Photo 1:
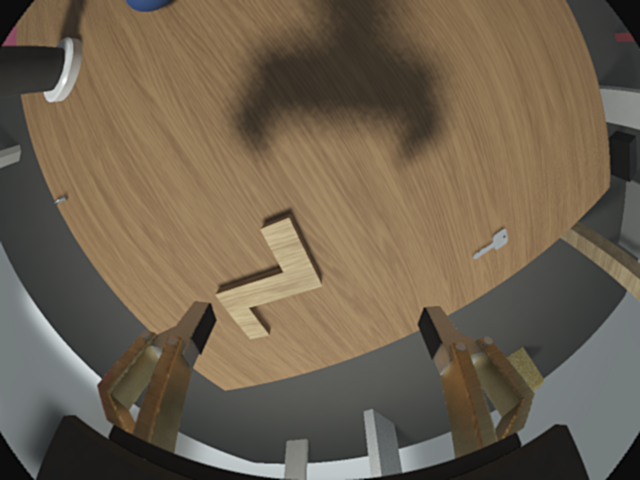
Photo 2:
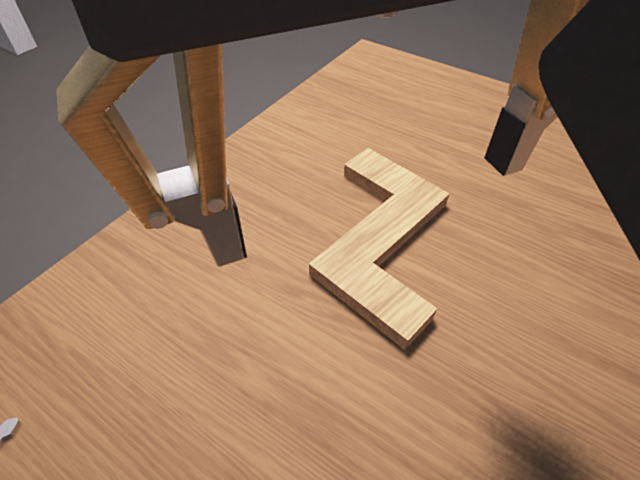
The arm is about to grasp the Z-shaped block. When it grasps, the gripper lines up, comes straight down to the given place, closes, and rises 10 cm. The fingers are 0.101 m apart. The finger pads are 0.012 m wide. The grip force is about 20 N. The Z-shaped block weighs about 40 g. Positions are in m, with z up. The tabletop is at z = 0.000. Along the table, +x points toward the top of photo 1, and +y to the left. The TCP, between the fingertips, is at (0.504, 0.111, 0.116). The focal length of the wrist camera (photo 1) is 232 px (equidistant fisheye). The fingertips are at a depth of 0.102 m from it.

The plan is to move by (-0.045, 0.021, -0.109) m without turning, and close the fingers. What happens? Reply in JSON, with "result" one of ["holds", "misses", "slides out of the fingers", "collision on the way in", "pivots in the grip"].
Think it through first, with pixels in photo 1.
Open fingertips: (246, 269) and (349, 271)
Their height above the table: 0.008 m
Way in: clear.
The fingers overlap it by 0.004 m from their tips.
Width at the pads: 0.042 m
Once gripped, the pads press on it about 20° from head-on.
Weight: about 40 g
Center of mass: (265, 288), 0.040 m horizontally from the middle of where it's gripped
The pads can hold that.
Answer: {"result": "holds"}
